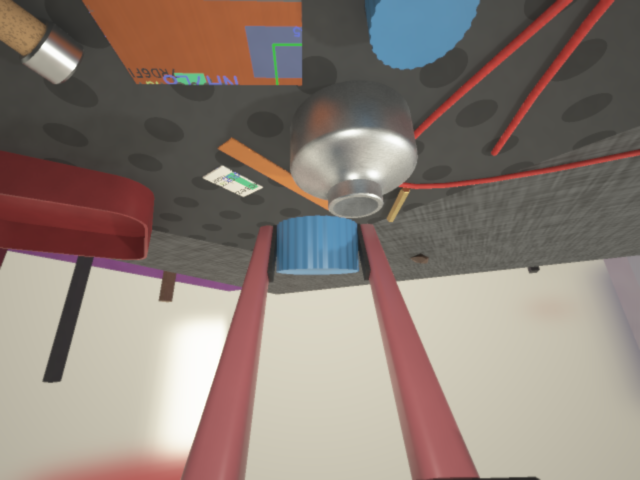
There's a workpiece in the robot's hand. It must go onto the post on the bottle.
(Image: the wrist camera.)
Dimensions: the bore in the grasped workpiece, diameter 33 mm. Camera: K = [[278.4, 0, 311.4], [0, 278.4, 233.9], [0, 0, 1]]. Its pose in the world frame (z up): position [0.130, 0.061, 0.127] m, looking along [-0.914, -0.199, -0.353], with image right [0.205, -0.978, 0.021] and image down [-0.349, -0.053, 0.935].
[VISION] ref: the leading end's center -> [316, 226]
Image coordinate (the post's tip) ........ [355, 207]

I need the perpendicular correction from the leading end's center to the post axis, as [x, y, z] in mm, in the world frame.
[-20.6, -28.4, 0.0]
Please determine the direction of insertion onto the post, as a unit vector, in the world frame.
[0.00, 0.00, -1.00]
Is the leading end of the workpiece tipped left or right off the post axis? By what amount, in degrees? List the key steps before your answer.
Leading end at [316, 226]
20 mm back along its center line: [317, 269]
If it were straight, that would be at [318, 268]
The difference has a component of 1.3 px left
At about 2.23 px/mm, that's 1.3 / 2.23 = 0.6 mm
Its tail end leans asin(0.6 / 20) = 2° that way, so its leading end points right
Final answer: 2 deg right
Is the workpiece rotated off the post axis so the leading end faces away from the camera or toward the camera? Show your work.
If it were straight, the workpiece would be seen about 68° from end-on
It's seen about 77° from end-on
Its tail end leans 77 - 68 = 9° away from the camera, so its leading end points toward the camera
Final answer: Toward
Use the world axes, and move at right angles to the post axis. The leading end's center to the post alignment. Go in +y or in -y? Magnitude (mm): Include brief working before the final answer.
Move right ≈ 20.5 mm, along [0.31, -0.95, 0.00]
Move away from the camera ≈ 28.5 mm, along [-0.95, -0.31, 0.00]
y: 20.5 × -0.95 + 28.5 × -0.31 = -28.3 mm
Final answer: 28.3 mm -y
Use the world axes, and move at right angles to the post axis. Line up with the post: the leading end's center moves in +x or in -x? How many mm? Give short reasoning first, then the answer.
Move right ≈ 20.5 mm, along [0.31, -0.95, 0.00]
Move away from the camera ≈ 28.5 mm, along [-0.95, -0.31, 0.00]
x: 20.5 × 0.31 + 28.5 × -0.95 = -20.7 mm
Final answer: 20.7 mm -x
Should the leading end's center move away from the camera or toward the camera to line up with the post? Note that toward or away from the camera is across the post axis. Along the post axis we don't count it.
Away
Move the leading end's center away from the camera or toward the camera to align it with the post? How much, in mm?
28.5 mm away
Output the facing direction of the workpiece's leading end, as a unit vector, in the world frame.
[0.15, 0.02, -0.99]
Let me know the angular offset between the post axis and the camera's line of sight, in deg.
64
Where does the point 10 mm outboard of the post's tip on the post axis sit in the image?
[356, 223]
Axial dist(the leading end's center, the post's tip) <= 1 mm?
No
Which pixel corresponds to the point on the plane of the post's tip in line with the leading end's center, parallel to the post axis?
[315, 185]
